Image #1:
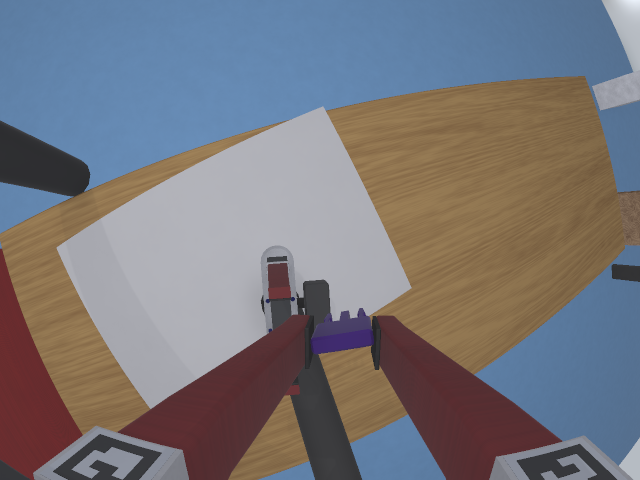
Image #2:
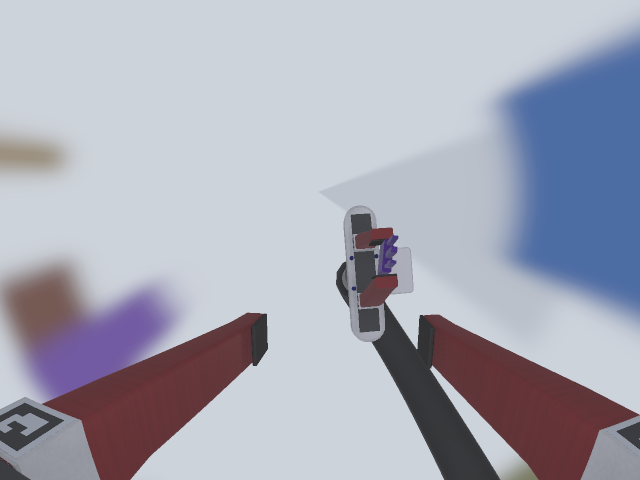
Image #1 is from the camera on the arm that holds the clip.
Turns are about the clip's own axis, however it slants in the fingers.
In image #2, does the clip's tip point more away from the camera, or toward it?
toward
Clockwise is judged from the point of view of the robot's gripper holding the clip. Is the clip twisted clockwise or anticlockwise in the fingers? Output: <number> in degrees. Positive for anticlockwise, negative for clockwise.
11
